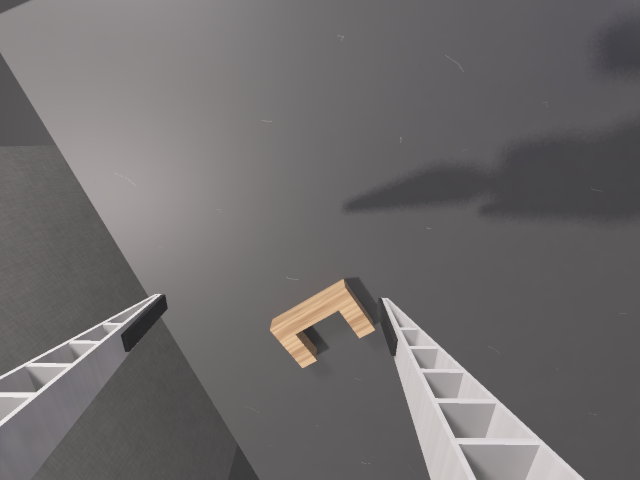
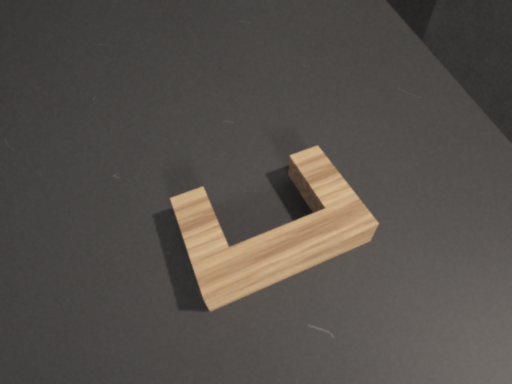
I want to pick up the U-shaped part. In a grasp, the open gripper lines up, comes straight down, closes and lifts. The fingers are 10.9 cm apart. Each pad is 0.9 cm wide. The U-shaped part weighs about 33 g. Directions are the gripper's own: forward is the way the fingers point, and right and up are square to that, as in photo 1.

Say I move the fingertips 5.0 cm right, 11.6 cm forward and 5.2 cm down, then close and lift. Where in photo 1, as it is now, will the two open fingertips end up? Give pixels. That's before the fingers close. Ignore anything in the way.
(288, 283) and (400, 285)

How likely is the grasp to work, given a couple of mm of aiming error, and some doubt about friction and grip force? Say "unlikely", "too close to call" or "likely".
unlikely
